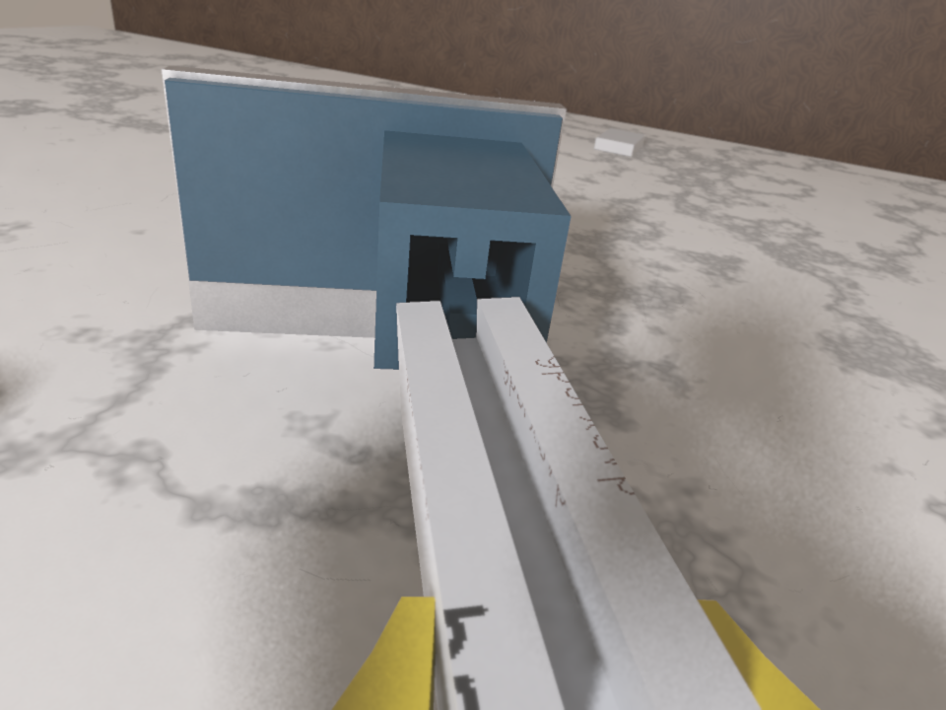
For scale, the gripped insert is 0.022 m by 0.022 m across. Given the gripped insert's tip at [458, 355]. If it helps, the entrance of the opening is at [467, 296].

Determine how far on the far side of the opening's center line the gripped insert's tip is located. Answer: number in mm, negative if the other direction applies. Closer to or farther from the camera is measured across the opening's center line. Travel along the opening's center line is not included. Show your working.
Tip at [458, 355], opening at [467, 296]
Gap along the axis ≈ 7.4 mm
Pushed straight in, it lands at [455, 335]
Its miss has a component of 36.3 px away from the camera
Scale that way ≈ 4.6 px/mm
Offset = 36.3 / 4.6 = 7.9 mm
=> 7.9

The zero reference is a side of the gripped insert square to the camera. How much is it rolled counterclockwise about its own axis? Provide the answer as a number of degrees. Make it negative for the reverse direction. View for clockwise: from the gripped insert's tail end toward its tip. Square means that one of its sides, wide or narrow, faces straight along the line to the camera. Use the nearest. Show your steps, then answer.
Across its tip, its midline runs from [398, 358] to [516, 351]
Square to the camera, that would run from [401, 372] to [515, 337]
So it's rolled about 16° clockwise
=> -16

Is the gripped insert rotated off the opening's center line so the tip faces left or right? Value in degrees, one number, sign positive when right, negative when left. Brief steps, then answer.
Tip at [458, 355]
50 mm back along its center line: [518, 549]
If it were straight, that would be at [492, 571]
The difference has a component of 29.9 px right
At about 8.38 px/mm, that's 29.9 / 8.38 = 3.6 mm
Its tail end leans asin(3.6 / 50) = 4° that way, so its tip points left
=> -4

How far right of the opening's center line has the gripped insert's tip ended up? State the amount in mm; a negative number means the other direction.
-3.6

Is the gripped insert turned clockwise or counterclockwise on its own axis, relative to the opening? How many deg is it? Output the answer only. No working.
5 degrees counterclockwise

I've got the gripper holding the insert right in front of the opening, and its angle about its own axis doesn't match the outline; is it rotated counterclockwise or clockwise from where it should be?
It's rotated 5° counterclockwise from where it should be.

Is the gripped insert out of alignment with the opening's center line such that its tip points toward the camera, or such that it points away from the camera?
Away
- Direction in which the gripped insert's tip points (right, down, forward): [-0.16, -0.46, 0.87]
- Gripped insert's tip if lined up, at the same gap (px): [471, 314]
